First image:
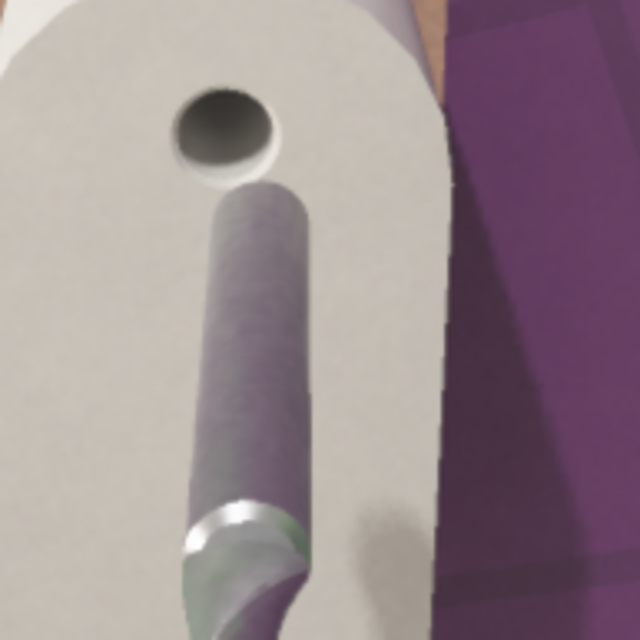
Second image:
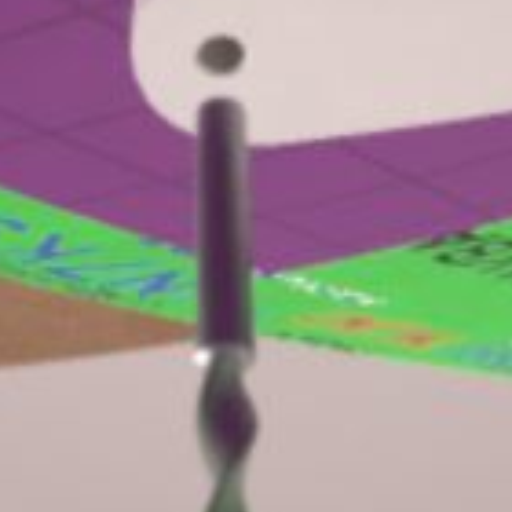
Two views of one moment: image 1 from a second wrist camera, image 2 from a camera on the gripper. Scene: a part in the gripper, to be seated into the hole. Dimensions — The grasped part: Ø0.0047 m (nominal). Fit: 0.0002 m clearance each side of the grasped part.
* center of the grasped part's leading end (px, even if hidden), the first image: [260, 222]
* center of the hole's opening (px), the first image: [225, 137]
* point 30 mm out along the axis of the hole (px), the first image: [234, 419]
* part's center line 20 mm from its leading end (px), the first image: [252, 436]
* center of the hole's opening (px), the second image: [222, 56]
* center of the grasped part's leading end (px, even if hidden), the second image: [221, 110]
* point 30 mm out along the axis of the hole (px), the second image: [217, 281]
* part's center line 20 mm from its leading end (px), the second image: [224, 275]
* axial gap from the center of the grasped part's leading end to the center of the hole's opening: 0.010 m
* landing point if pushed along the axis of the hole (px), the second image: [222, 44]
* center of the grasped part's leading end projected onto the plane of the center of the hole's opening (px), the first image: [255, 143]
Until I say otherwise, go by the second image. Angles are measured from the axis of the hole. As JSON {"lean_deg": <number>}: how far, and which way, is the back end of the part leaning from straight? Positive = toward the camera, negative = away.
{"lean_deg": -2}
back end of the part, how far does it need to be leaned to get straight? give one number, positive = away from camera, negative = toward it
-2°
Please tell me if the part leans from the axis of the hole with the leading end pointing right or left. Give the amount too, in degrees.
2° left
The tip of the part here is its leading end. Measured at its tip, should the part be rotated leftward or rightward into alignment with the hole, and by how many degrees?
Rightward, 2°
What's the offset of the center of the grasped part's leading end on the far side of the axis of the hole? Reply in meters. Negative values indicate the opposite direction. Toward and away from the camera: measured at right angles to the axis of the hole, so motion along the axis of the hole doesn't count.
-0.002
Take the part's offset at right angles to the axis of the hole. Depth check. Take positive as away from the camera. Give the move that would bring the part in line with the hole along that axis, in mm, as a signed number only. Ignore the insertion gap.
+2
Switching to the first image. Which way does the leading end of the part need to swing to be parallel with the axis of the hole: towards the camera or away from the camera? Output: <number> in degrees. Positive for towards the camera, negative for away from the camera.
-1
